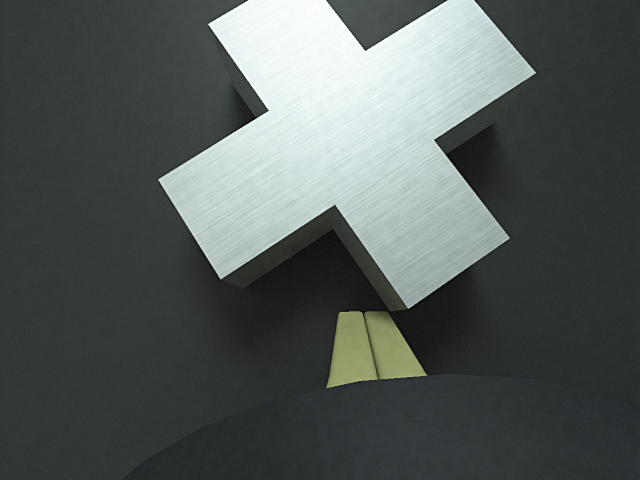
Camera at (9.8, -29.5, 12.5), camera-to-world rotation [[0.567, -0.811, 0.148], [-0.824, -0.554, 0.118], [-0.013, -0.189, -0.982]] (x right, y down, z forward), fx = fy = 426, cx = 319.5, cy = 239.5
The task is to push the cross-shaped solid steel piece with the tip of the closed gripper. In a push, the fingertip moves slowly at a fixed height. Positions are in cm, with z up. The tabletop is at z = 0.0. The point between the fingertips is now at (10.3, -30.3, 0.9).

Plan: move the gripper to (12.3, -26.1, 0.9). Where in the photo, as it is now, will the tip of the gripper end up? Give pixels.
(279, 181)

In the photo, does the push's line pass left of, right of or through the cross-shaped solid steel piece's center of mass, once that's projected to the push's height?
Left of it

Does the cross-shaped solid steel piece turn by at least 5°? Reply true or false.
true

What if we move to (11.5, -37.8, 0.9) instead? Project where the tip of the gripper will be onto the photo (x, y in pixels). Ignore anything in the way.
(634, 454)

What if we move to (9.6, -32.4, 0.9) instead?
(413, 391)
